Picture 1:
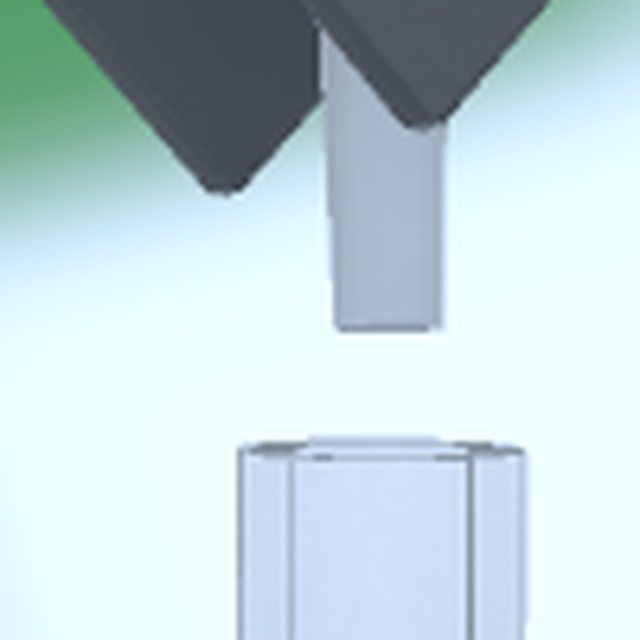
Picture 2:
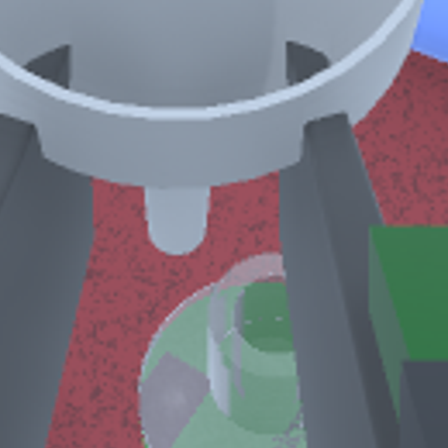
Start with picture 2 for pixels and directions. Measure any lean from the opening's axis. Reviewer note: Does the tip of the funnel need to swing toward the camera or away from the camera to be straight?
The tip needs to swing 2° toward the camera.

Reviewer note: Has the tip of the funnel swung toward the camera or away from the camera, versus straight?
The tip has swung 2° away from the camera.

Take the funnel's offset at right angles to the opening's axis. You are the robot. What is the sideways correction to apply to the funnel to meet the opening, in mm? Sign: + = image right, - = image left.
+10.7 mm

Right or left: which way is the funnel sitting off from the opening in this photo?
left

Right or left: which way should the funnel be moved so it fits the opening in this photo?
right

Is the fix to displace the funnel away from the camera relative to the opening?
No

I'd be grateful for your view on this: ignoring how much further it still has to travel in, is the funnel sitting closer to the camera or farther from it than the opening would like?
farther

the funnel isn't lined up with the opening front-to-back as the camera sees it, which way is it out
back, away from the camera
